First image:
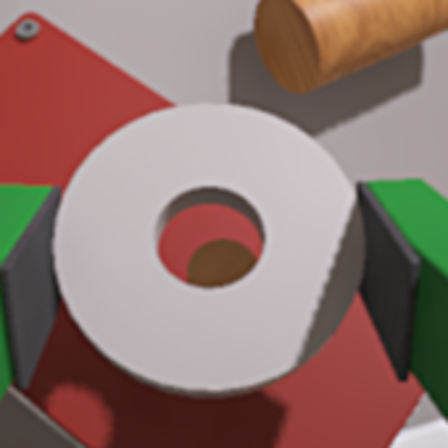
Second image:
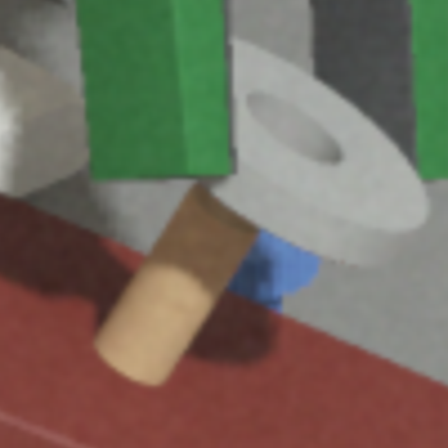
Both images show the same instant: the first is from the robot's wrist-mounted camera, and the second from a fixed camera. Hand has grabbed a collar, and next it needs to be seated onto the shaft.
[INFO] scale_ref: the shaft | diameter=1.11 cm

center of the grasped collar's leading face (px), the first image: [209, 252]
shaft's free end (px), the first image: [223, 272]
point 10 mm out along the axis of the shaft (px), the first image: [224, 252]
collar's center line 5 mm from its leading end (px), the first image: [209, 239]
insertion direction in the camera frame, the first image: [-0.01, 0.55, 0.84]
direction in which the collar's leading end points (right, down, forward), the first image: [-0.01, 0.58, 0.82]
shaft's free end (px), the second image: [226, 208]
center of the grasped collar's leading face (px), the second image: [268, 165]
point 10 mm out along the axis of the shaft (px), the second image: [264, 148]
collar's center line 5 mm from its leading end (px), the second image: [288, 136]
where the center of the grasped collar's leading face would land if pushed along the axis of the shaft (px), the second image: [238, 212]
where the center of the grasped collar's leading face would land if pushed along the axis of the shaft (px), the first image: [210, 267]
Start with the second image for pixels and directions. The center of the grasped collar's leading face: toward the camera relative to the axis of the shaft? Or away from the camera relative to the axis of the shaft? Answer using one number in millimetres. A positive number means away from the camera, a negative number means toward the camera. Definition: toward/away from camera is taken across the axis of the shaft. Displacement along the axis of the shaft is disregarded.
1.3
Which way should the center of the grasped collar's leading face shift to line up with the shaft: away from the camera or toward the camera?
toward
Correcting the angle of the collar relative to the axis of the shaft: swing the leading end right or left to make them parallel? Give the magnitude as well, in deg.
right, 1.7°
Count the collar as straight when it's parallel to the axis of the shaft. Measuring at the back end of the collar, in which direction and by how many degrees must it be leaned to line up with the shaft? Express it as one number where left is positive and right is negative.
+1.7°
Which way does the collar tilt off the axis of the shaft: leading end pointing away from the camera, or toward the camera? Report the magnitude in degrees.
away, 1.2°
